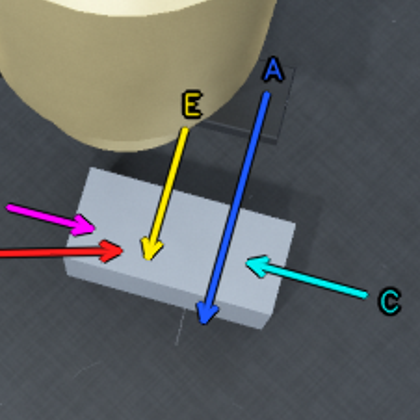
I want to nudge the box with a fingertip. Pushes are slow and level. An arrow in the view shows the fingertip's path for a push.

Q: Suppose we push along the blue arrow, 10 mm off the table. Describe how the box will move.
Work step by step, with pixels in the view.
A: The push goes from [266, 94] to [203, 320].
In the view, it goes mostly down.
The center of mass is at [177, 250].
The push's line passes right of the center of mass.
Pushing down, right of the center of mass, turns it clockwise.
Answer: It slides, and turns clockwise by about 45° (seen from above).
